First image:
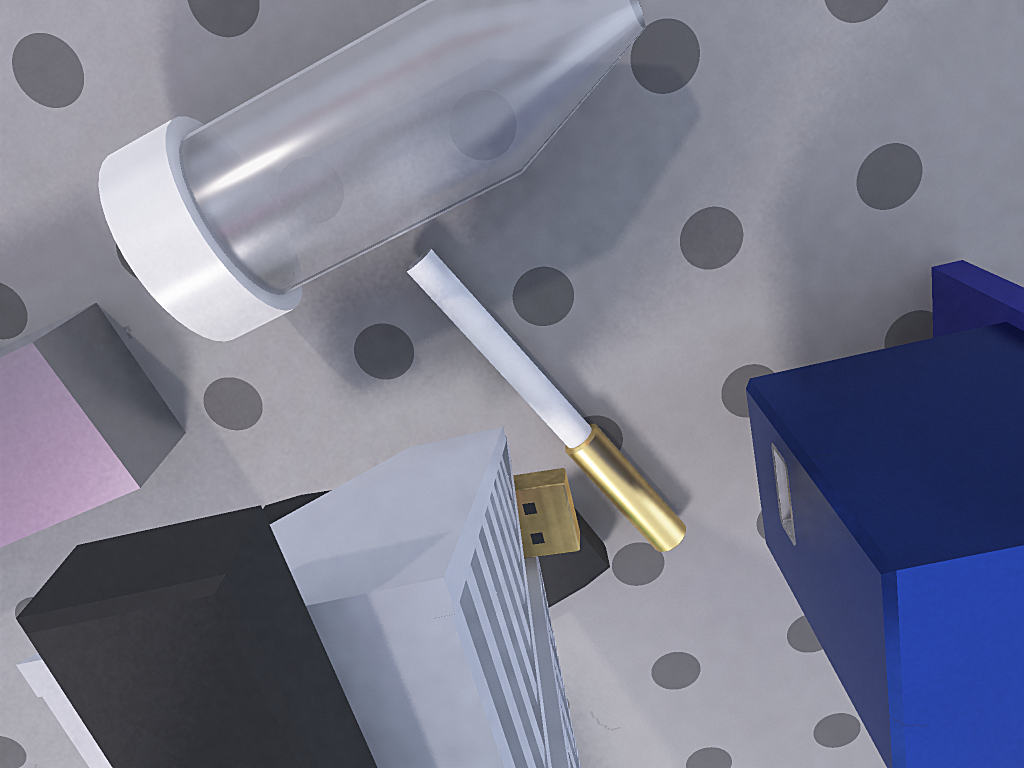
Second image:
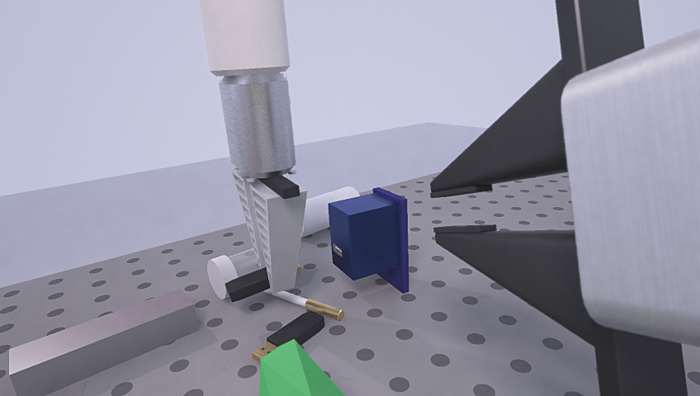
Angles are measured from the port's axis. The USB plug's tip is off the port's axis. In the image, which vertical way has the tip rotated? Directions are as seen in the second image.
Up

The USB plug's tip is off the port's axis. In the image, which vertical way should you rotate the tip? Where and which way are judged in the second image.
Down

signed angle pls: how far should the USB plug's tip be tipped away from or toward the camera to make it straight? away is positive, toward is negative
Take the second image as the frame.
+3°

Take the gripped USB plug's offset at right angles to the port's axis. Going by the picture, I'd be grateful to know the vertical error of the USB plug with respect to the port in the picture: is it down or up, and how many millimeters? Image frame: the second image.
Down, 3 mm

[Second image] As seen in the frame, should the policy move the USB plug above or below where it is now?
Above

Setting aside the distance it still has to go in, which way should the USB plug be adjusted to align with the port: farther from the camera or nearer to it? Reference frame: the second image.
Nearer

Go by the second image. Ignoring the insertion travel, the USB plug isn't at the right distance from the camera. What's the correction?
Bring it closer to the camera.

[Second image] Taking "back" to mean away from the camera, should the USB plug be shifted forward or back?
forward
